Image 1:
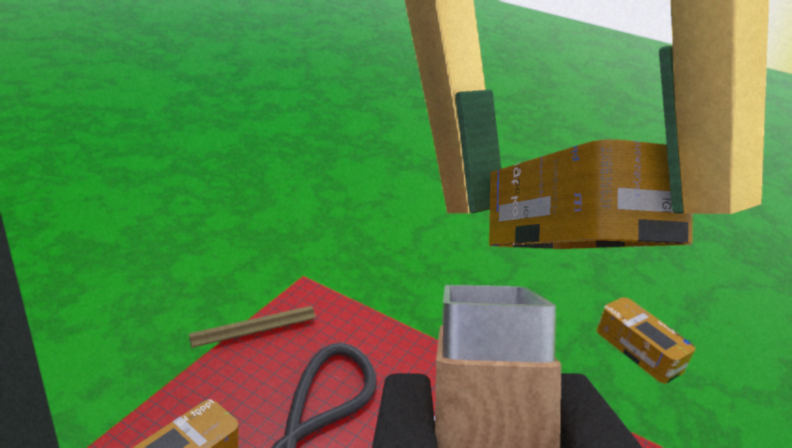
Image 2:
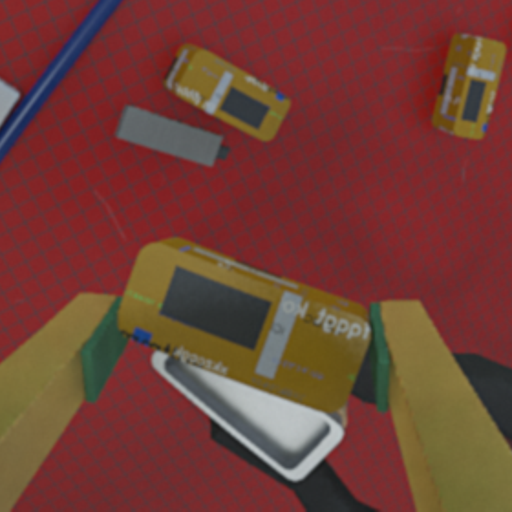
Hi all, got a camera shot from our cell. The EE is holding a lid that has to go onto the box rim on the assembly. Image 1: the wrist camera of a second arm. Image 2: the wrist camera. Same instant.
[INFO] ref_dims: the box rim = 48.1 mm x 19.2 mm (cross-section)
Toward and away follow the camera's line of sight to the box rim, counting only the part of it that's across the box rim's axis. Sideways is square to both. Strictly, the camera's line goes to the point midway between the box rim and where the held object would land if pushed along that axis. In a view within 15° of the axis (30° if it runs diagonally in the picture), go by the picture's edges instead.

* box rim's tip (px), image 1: (491, 293)
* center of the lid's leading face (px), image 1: (576, 245)
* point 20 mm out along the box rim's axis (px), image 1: (492, 195)
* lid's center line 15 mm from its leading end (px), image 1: (577, 178)
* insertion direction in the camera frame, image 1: [-0.02, 1.00, -0.02]
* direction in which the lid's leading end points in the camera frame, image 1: [-0.03, 1.00, -0.07]
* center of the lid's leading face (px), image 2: (252, 316)
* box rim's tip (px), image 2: (246, 398)
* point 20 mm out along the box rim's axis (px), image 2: (236, 424)
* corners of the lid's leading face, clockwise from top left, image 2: (165, 232), (375, 309), (342, 396), (134, 318)
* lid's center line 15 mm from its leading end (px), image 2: (243, 327)
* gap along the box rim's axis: 10.1 mm
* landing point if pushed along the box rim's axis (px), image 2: (257, 308)
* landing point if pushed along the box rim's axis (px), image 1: (576, 291)
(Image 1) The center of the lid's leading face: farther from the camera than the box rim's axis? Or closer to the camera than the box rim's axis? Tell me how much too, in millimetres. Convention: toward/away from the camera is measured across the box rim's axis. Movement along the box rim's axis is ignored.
farther, 15.6 mm
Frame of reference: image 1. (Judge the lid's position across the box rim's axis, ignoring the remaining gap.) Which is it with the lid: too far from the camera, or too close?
Too far from the camera, 15.6 mm.
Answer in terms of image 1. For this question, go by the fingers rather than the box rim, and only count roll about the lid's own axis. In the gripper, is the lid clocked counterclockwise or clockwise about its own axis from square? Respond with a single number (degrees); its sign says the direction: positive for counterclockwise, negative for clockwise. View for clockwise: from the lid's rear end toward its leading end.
-19
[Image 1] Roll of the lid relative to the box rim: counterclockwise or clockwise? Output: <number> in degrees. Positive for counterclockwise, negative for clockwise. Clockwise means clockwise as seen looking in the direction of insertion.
21
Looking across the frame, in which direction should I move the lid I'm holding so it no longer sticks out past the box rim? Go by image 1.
To the left.
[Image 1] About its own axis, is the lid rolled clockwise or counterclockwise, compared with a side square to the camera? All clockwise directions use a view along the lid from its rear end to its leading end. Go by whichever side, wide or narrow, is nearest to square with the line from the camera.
counterclockwise
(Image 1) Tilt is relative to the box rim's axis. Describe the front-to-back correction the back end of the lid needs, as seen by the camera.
Leaning toward the camera
